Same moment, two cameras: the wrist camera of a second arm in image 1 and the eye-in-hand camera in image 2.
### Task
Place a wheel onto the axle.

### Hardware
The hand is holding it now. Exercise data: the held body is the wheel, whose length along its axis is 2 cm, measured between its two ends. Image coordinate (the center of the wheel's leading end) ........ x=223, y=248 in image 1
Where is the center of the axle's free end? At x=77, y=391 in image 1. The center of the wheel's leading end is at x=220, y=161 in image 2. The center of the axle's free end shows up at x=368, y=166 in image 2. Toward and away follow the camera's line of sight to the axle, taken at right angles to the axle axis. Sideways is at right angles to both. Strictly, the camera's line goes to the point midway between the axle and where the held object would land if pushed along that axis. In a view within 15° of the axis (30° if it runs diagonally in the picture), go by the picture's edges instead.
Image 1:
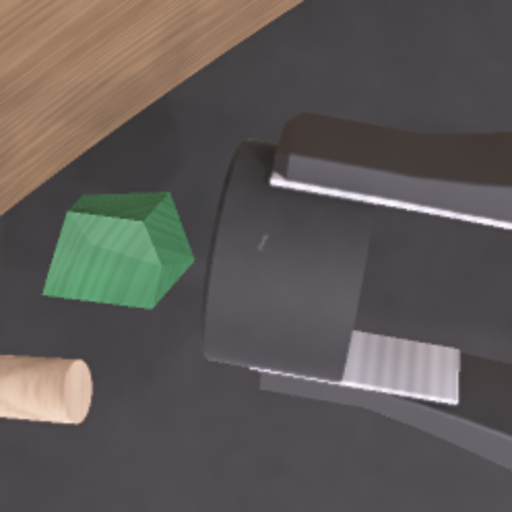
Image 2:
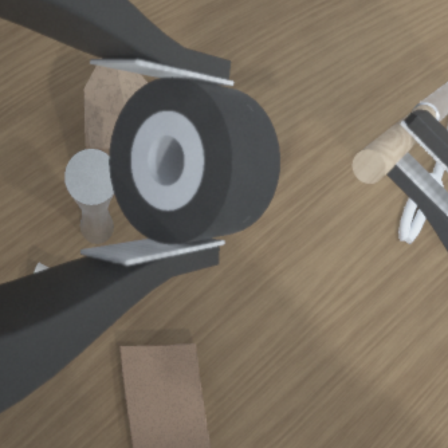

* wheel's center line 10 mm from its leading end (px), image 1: x=292, y=260
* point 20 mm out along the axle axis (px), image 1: x=234, y=403
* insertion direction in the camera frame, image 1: [-0.99, -0.05, 0.11]
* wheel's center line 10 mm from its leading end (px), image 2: x=194, y=160
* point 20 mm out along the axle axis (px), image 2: x=340, y=193
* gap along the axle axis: 9.3 mm
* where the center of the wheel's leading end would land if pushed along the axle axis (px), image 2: x=239, y=151
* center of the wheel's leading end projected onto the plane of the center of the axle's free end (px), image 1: x=163, y=246

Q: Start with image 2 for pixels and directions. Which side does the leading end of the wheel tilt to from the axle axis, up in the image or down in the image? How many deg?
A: down, 14 degrees

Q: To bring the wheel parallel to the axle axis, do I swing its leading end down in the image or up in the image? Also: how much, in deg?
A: up, 14 degrees

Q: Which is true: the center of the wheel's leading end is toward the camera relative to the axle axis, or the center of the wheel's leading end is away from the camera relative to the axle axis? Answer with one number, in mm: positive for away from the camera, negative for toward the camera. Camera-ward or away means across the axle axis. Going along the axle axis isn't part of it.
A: 26.0

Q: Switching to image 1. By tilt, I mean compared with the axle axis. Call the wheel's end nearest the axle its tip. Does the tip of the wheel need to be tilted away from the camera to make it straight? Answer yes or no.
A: yes

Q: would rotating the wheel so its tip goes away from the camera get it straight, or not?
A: yes
